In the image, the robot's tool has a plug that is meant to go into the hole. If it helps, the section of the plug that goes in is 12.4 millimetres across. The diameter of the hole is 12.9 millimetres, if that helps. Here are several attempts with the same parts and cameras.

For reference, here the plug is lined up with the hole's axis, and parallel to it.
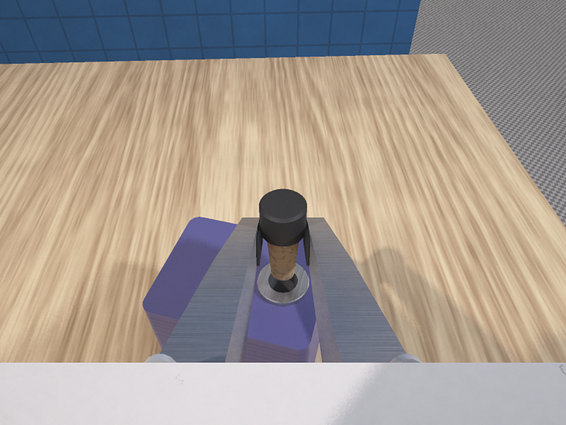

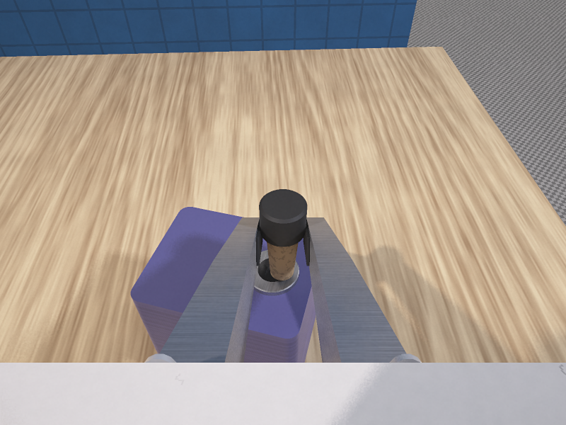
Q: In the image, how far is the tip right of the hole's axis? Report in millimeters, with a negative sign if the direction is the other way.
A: 4.0
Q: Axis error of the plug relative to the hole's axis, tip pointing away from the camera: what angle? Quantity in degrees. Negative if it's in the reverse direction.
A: 0
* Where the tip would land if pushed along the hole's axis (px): (282,273)
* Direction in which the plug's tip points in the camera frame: [-0.01, 0.69, 0.72]

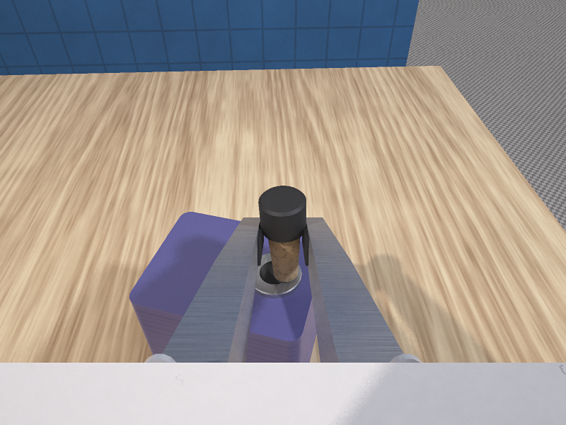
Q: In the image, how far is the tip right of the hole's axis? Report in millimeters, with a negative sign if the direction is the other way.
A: 4.7
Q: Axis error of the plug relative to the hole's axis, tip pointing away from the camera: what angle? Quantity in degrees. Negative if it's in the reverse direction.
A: -2
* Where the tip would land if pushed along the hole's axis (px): (285,274)
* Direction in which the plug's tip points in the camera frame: [0.04, 0.76, 0.65]

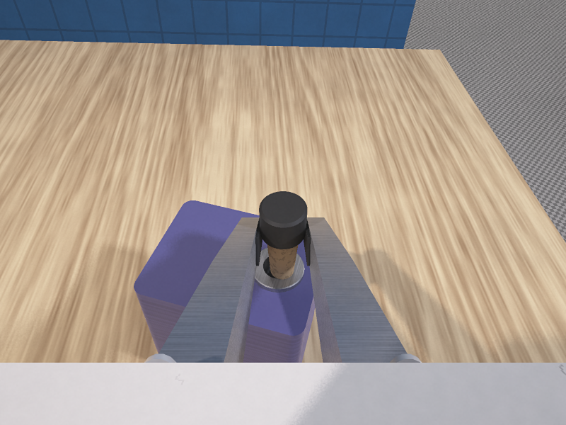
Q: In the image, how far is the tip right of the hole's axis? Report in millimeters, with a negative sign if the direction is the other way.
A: 1.9
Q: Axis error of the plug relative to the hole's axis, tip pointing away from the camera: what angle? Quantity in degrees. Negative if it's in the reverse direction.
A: 3
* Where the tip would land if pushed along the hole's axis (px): (282,269)
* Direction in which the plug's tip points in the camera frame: [-0.01, 0.65, 0.76]
